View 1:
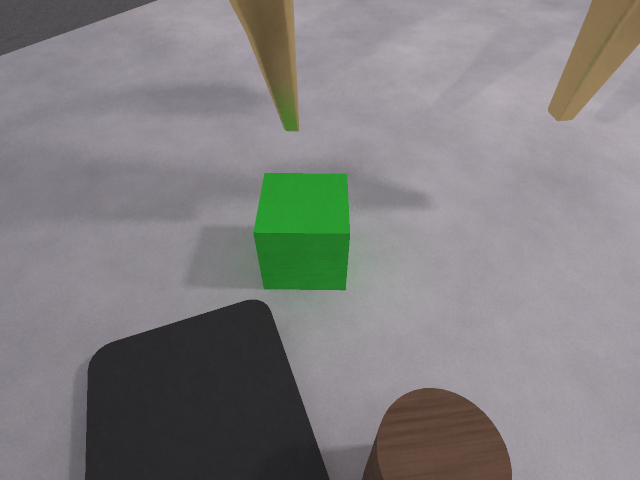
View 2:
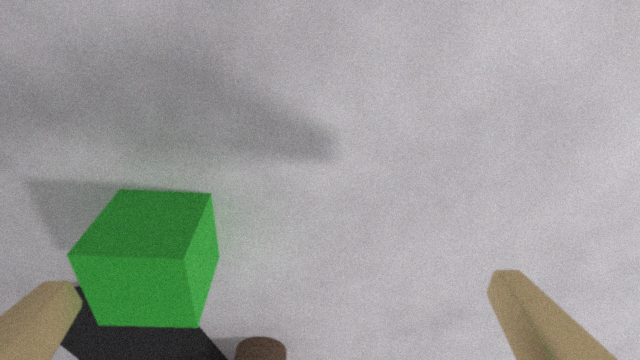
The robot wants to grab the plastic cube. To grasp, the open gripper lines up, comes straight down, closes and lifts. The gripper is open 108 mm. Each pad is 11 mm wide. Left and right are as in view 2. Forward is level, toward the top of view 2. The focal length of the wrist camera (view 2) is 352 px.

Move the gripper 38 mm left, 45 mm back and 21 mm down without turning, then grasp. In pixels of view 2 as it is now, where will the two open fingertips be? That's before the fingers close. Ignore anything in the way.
(52, 327) and (337, 320)

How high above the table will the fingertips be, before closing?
35 mm

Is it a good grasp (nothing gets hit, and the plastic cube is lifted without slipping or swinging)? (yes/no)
no

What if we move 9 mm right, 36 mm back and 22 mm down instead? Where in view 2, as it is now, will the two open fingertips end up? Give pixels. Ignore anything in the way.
(171, 307) and (464, 300)
